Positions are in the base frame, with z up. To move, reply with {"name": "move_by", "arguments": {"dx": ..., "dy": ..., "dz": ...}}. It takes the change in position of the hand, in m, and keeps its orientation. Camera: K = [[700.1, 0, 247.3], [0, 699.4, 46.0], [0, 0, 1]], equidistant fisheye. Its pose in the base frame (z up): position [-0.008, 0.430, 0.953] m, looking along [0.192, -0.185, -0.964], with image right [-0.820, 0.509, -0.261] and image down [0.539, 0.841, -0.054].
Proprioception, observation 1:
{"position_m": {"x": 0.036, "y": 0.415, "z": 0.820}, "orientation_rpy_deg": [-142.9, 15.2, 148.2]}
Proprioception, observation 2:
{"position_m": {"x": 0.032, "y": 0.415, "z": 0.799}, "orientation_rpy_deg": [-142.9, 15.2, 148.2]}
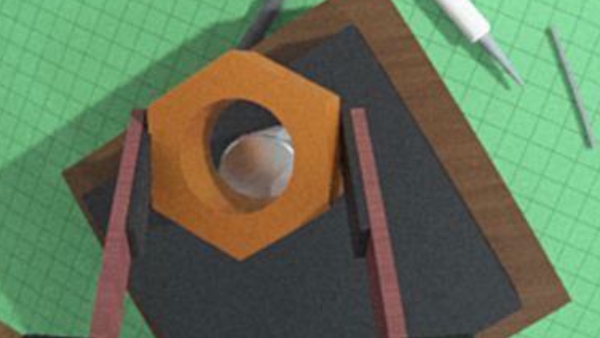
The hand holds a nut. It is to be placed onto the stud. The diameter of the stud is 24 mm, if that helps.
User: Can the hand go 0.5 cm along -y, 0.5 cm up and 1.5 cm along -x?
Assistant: {"name": "move_by", "arguments": {"dx": -0.015, "dy": -0.005, "dz": 0.005}}
